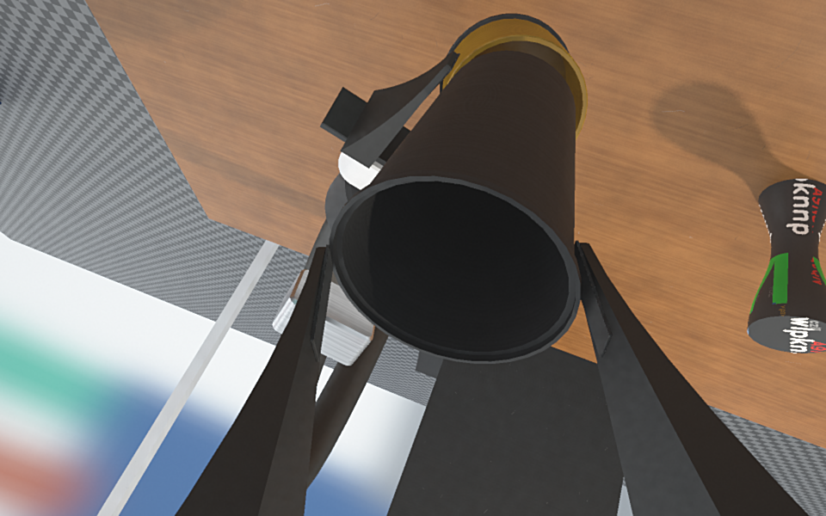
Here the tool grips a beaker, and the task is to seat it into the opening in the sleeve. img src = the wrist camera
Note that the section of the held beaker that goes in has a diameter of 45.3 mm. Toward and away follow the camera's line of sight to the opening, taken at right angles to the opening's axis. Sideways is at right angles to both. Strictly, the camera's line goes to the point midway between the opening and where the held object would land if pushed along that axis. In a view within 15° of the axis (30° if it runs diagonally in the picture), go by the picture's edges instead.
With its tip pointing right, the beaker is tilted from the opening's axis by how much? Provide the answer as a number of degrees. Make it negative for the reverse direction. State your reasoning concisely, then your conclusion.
Tip at (506,117)
50 mm back along its center line: (475,204)
If it were straight, that would be at (522,180)
The difference has a component of 52.9 px left
At about 3.84 px/mm, that's 52.9 / 3.84 = 13.8 mm
Its back end leans asin(13.8 / 50) = 16° that way, so its tip points right
Answer: 16
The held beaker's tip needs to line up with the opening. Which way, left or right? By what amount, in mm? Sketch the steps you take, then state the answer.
Tip at (506,117), opening at (513,112)
Gap along the axis ≈ 12.8 mm
Pushed straight in, it lands at (503,106)
Its miss has a component of 8.0 px left
Scale that way ≈ 2.86 px/mm
Offset = 8.0 / 2.86 = 2.8 mm
Answer: Right, 2.8 mm
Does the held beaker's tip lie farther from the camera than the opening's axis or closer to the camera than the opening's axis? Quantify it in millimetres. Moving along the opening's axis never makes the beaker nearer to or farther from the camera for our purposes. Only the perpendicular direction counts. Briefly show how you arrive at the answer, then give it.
Tip at (506,117), opening at (513,112)
Gap along the axis ≈ 12.8 mm
Pushed straight in, it lands at (503,106)
Its miss has a component of 9.2 px closer to the camera
Scale that way ≈ 2.68 px/mm
Offset = 9.2 / 2.68 = 3.4 mm
Answer: Closer, 3.4 mm
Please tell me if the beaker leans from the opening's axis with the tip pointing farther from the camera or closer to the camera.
Closer
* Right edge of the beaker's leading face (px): (574,102)
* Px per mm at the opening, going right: 2.9
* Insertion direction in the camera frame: [0.07, -0.56, 0.83]
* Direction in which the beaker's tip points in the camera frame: [0.30, -0.66, 0.69]
